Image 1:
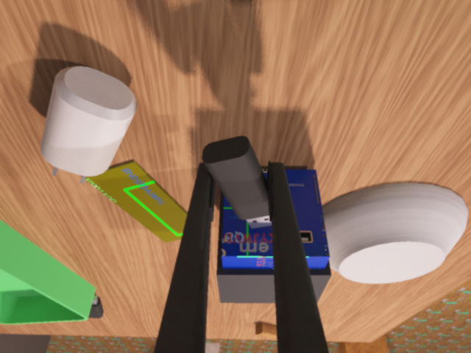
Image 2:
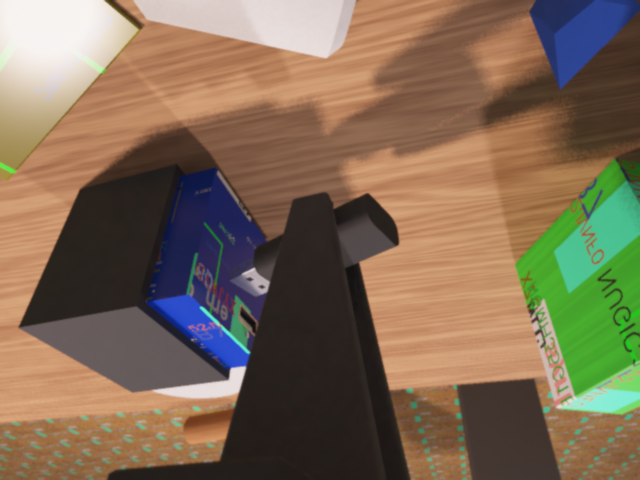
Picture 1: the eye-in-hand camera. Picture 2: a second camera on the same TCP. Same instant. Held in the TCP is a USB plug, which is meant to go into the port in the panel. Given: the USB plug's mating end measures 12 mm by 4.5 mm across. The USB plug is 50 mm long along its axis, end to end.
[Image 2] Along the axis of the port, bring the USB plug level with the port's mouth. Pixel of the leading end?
(228, 285)

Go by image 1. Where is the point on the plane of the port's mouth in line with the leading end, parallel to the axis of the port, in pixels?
(263, 227)

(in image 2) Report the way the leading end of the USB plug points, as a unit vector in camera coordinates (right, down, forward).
[-0.81, 0.37, 0.46]

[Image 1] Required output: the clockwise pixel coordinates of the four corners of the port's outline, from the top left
(283, 232), (310, 232), (311, 241), (284, 241)

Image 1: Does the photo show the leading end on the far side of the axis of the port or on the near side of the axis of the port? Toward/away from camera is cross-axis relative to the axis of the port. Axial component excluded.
far side

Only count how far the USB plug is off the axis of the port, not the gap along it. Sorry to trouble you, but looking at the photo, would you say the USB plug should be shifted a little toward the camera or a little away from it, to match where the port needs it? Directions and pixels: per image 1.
toward

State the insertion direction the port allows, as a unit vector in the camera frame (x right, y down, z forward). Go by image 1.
[0.00, 0.61, 0.79]

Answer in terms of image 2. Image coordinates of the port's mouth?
(248, 320)

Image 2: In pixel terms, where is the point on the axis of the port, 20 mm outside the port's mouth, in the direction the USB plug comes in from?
(304, 311)

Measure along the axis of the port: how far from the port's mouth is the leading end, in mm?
5.0 mm

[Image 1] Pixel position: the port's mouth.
(297, 236)

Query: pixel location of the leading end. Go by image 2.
(243, 283)

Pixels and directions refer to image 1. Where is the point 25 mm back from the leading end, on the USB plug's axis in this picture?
(247, 191)

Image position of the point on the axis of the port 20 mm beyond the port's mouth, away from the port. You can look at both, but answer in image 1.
(303, 213)

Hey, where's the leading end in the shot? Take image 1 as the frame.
(263, 222)

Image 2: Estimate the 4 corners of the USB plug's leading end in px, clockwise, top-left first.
(229, 268), (256, 285), (255, 297), (228, 280)

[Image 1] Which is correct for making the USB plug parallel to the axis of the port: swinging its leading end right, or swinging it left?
left

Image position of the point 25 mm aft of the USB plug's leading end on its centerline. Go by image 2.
(306, 254)

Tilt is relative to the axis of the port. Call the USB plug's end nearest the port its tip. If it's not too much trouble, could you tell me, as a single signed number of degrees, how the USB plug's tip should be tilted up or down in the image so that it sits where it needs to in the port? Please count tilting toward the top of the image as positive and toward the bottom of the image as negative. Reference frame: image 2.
+10.5°

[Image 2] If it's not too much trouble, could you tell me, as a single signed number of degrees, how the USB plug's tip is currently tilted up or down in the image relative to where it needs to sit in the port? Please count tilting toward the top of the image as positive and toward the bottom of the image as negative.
-10.5°
